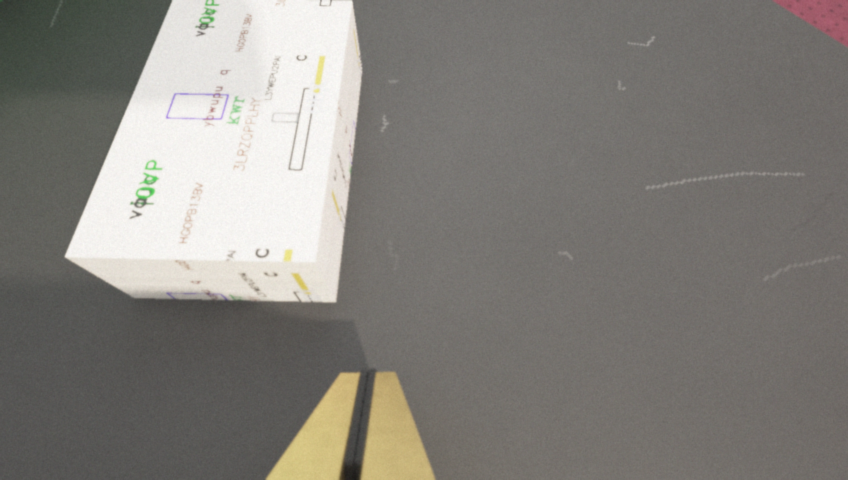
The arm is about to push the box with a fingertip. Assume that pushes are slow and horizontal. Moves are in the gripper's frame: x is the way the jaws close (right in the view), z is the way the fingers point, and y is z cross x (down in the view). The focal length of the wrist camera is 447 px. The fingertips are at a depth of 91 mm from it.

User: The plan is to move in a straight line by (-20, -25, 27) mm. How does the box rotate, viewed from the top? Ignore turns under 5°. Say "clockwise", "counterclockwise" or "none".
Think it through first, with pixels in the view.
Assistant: The push goes from (370, 393) to (292, 235).
In the view, it goes mostly up.
The center of mass is at (249, 140). Projected to the push's height, it's at (252, 145).
The push's line passes through the center of mass.
Pushing up, through the center of mass, slides it with almost no turn.
Answer: none
